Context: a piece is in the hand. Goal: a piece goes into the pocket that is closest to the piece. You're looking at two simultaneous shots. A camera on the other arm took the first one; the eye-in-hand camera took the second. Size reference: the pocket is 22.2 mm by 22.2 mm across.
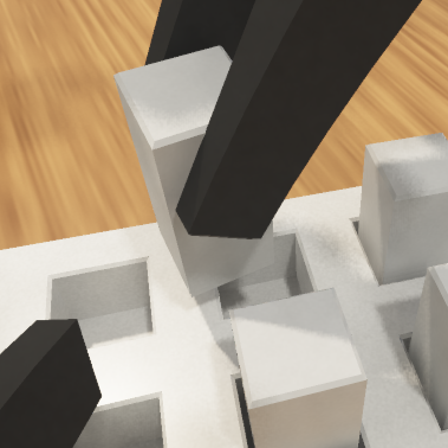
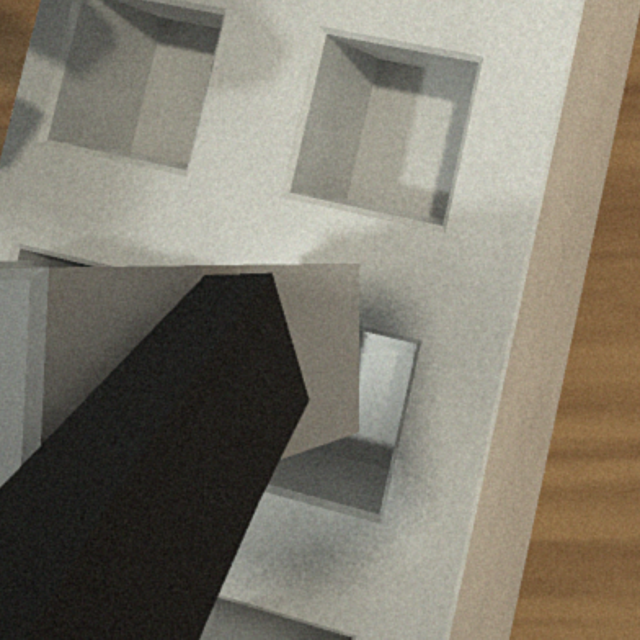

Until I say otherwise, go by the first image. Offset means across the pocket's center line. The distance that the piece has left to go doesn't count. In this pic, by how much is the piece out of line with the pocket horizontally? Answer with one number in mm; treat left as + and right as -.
+9.5 mm
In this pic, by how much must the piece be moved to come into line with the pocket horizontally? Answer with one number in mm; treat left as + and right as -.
-9.5 mm
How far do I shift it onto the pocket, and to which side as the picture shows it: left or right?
9.5 mm to the right
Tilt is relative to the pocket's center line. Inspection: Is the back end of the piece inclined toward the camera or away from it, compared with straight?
The back end is inclined 6° toward the camera.
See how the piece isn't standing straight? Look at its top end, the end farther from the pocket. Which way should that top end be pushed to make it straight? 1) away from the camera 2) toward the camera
1
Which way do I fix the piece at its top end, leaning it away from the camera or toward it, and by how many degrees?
Away from the camera, 6°
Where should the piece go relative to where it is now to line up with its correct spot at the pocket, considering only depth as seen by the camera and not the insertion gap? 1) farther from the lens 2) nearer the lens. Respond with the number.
1
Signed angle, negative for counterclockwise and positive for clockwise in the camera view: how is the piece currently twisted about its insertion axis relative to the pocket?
-14°
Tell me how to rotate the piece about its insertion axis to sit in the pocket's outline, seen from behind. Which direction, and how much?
Clockwise, 14 degrees
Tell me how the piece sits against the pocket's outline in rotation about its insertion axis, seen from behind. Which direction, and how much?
Counterclockwise, 14 degrees
